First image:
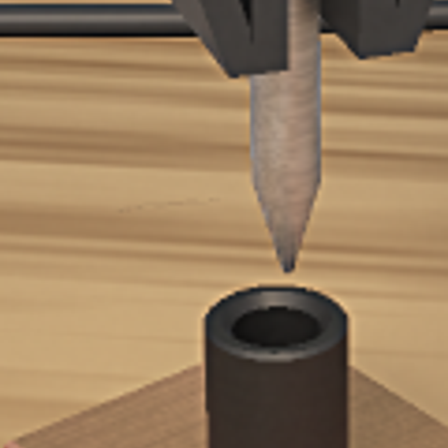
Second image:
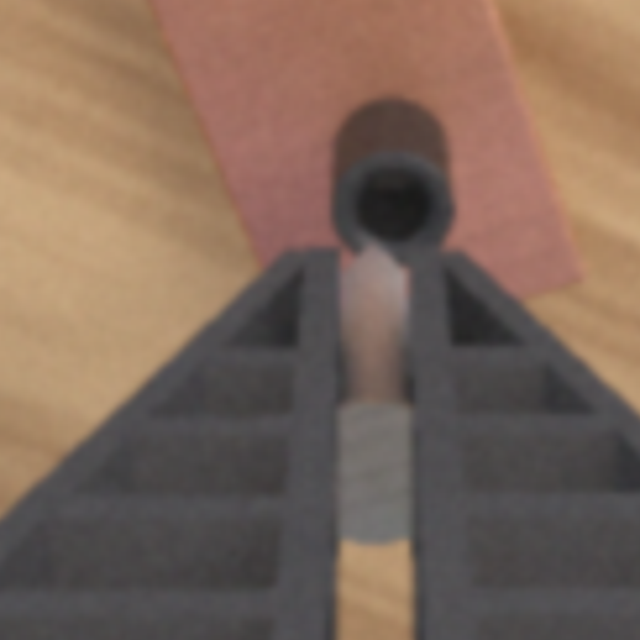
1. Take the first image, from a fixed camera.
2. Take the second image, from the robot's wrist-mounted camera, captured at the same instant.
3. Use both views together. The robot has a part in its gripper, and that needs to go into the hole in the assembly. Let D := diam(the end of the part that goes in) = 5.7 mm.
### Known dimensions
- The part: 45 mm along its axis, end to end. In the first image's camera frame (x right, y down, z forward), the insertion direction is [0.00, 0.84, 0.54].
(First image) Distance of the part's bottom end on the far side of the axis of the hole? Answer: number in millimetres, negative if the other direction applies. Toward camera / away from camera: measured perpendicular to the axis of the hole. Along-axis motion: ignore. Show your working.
The first image: tip at (287, 271), hole at (276, 318)
The second image: tip at (373, 246), hole at (392, 212)
Let g be the gap along the axis, d the offset away from the first image's camera, and s the offset to the right in the first image
s ≈ 1.1 mm
In the first image it looks 3.9 mm out along the axis: 0.86 g + 0.5 d = 3.9
In the second image it looks 3.2 mm out along the axis: 0.37 g + 0.87 d - 0.31 s = 3.2
Solving: g = 2.9 mm, d = 2.8 mm
=> 2.8
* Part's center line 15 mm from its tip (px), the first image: (285, 106)
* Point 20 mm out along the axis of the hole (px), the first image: (271, 97)
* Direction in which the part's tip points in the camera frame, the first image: [0.00, 0.84, 0.54]
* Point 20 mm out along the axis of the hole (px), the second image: (395, 298)
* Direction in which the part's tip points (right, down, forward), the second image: [0.00, -0.43, 0.90]
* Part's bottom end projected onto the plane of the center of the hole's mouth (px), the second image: (373, 234)
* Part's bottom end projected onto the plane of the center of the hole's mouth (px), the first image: (288, 301)

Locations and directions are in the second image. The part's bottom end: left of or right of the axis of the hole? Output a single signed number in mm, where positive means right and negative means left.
-1.9

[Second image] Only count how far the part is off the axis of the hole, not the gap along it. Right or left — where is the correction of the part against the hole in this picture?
Right

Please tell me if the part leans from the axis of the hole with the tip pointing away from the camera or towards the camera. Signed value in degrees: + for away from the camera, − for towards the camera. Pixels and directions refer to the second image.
0
